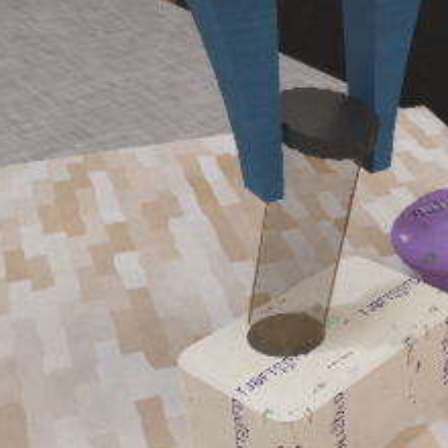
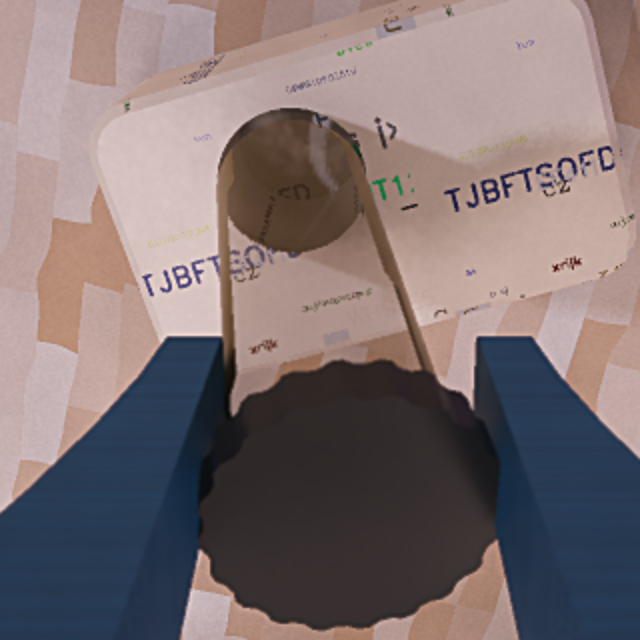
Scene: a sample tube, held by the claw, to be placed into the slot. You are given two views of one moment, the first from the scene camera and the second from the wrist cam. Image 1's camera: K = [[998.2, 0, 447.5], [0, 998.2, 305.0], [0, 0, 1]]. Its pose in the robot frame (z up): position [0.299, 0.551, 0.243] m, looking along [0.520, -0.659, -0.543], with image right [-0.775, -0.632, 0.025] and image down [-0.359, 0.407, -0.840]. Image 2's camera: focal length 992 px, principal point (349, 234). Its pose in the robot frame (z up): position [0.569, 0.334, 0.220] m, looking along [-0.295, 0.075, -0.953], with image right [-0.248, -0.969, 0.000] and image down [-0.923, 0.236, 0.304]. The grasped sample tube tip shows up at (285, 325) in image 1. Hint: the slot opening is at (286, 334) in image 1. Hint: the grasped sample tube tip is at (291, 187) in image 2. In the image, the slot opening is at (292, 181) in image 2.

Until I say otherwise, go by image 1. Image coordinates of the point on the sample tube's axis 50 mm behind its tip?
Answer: (308, 207)
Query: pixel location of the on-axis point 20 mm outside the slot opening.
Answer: (283, 286)
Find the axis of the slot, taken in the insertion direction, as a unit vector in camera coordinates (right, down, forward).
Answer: [-0.02, 0.84, 0.54]
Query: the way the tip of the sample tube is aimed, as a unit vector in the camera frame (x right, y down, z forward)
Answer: [-0.24, 0.78, 0.58]
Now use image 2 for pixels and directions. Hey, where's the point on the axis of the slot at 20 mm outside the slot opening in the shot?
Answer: (285, 212)
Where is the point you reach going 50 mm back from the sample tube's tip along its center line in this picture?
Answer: (320, 341)
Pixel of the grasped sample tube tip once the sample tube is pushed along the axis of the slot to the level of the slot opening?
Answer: (292, 182)
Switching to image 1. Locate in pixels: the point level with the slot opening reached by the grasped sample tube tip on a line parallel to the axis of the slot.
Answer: (286, 334)
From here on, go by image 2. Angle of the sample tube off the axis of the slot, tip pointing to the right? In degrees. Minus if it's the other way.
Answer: -10
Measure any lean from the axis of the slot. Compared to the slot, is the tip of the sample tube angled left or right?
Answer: Left.
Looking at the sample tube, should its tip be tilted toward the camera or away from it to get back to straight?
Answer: away
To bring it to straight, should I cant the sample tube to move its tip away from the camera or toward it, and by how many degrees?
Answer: Tip away from the camera, 9°
